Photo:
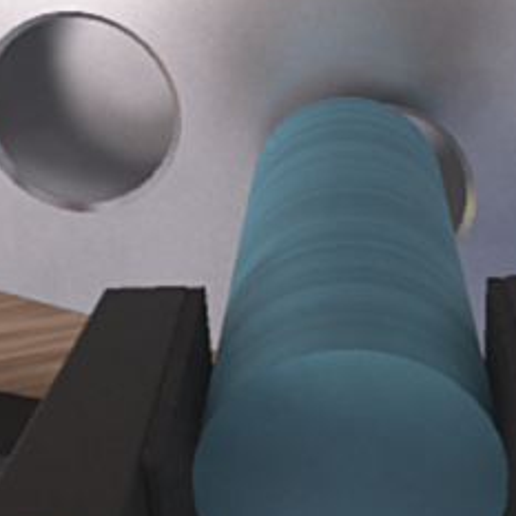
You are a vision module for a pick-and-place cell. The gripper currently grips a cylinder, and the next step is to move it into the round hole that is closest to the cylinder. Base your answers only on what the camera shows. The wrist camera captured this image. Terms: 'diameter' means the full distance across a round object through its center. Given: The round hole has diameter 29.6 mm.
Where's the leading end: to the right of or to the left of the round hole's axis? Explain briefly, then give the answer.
Leading end at [346, 190], round hole at [375, 202]
Gap along the axis ≈ 8.0 mm
Pushed straight in, it lands at [345, 172]
Its miss has a component of 28.0 px to the left
Scale that way ≈ 6.3 px/mm
Offset = 28.0 / 6.3 = 4.4 mm
So: left
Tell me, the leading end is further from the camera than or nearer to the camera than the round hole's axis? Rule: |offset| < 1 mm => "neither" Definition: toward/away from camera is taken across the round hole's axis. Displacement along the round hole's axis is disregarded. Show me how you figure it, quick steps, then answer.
Leading end at [346, 190], round hole at [375, 202]
Gap along the axis ≈ 8.0 mm
Pushed straight in, it lands at [345, 172]
Its miss has a component of 30.8 px nearer to the camera
Scale that way ≈ 5.98 px/mm
Offset = 30.8 / 5.98 = 5.2 mm
So: nearer
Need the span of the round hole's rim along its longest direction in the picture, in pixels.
185 px
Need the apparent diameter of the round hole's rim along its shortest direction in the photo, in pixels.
173 px
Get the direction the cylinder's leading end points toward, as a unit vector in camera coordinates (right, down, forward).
[0.03, -0.47, 0.88]
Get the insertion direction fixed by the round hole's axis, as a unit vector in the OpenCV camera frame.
[0.03, -0.47, 0.88]
